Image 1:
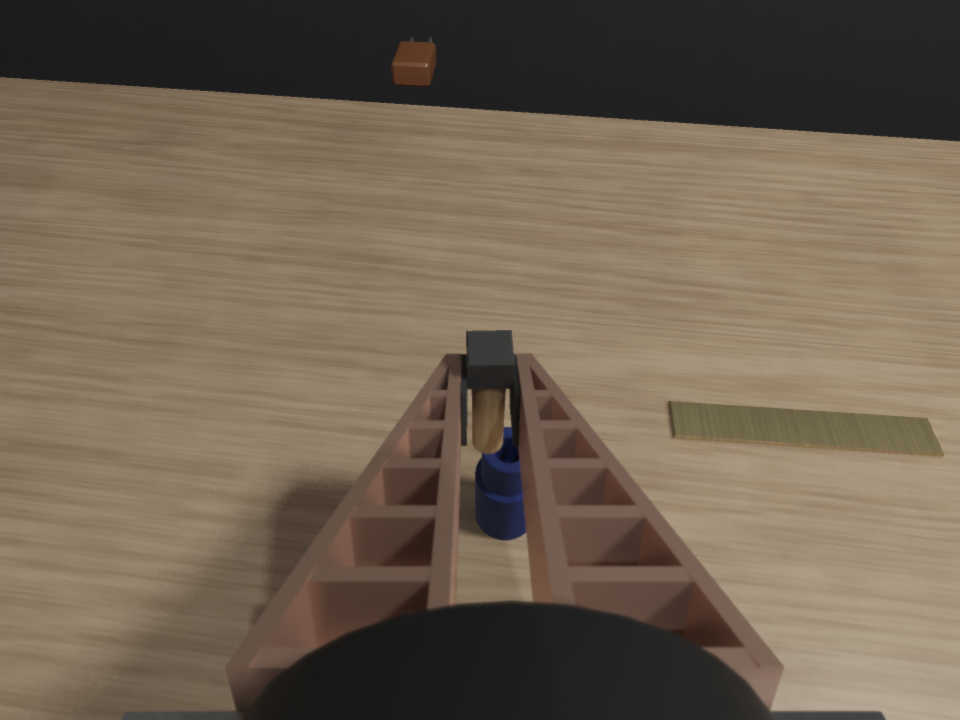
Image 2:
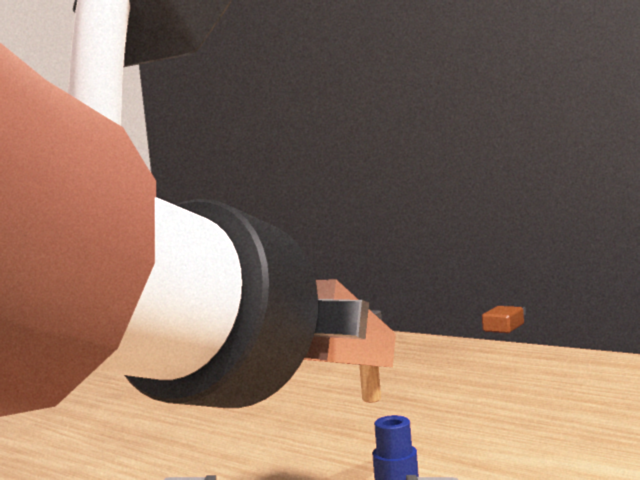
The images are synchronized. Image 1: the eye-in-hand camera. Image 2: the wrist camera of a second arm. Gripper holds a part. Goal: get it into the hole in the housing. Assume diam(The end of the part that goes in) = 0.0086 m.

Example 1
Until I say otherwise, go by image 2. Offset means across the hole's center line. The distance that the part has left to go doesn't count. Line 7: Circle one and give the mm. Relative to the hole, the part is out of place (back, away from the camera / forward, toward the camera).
Forward, toward the camera, 1.4 mm

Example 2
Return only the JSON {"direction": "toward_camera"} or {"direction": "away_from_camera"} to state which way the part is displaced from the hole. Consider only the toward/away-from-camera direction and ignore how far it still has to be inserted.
{"direction": "toward_camera"}

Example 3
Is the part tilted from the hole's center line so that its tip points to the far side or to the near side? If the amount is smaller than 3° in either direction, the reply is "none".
none
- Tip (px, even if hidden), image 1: (487, 442)
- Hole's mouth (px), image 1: (509, 448)
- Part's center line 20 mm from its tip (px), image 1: (488, 398)
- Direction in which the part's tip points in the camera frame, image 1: [0.00, 0.65, 0.76]
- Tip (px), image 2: (371, 400)
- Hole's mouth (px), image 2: (392, 421)
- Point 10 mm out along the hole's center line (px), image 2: (390, 399)
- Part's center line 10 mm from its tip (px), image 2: (370, 378)
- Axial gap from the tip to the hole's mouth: 10.9 mm
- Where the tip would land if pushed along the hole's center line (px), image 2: (373, 423)
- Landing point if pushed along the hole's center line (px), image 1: (486, 463)
